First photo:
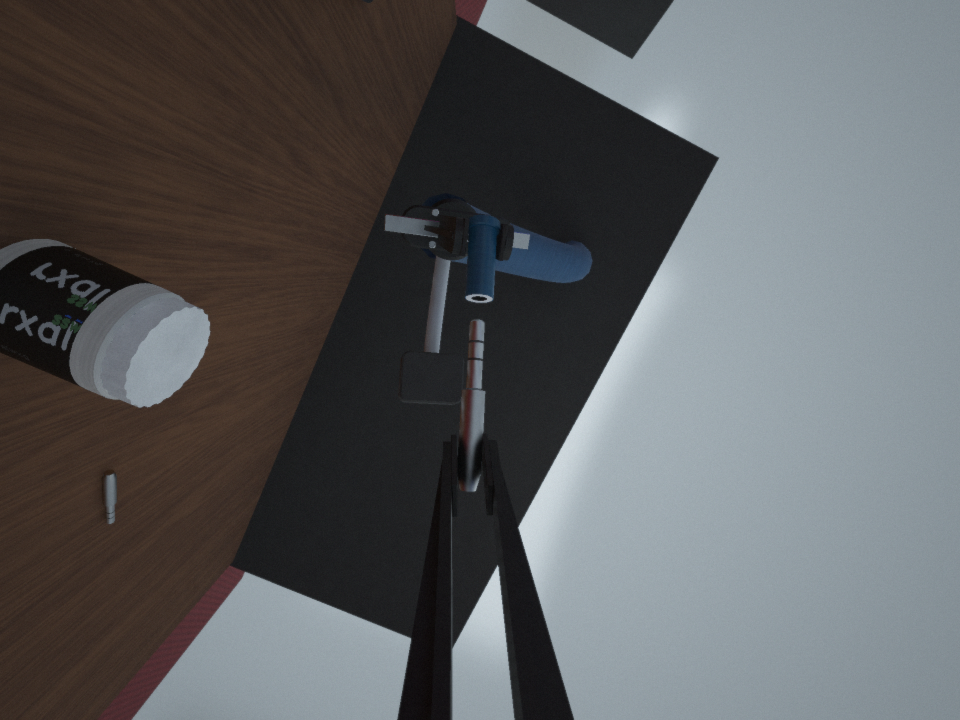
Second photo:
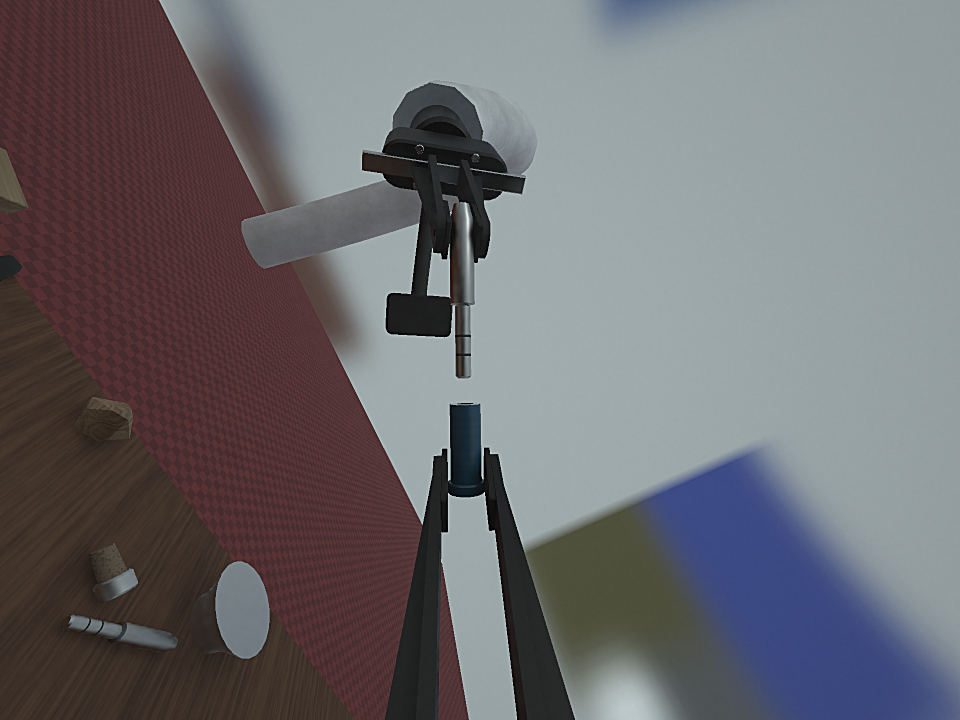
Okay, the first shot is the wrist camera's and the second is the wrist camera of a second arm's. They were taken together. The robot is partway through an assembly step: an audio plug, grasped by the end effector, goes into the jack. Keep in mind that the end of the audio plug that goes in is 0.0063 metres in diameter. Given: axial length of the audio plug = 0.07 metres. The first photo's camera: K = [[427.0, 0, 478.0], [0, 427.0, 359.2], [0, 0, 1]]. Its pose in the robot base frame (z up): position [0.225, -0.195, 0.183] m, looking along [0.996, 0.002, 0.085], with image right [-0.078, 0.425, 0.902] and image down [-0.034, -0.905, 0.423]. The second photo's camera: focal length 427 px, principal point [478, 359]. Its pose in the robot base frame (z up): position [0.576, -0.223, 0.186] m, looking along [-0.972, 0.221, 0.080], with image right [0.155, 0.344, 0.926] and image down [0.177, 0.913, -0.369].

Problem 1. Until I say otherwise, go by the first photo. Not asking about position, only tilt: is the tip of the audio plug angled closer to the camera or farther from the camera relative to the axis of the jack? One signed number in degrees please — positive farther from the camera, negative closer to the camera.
-1
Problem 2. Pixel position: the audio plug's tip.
[477, 320]
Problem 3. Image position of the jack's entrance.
[479, 298]
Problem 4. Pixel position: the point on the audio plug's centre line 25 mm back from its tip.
[474, 378]
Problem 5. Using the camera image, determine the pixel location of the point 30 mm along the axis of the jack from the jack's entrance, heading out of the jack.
[475, 366]
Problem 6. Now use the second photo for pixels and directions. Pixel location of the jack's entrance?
[465, 403]
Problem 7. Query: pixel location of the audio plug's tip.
[463, 378]
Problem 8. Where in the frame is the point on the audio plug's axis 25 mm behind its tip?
[462, 316]
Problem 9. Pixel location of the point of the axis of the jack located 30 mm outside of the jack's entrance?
[463, 329]
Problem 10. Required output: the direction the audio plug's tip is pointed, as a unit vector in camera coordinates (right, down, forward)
[0.01, 1.00, 0.00]
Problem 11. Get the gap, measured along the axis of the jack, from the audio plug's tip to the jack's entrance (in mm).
10.3
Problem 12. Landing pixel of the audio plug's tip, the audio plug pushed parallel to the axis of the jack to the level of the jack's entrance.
[463, 403]
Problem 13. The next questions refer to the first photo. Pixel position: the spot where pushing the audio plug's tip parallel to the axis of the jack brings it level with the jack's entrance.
[478, 297]
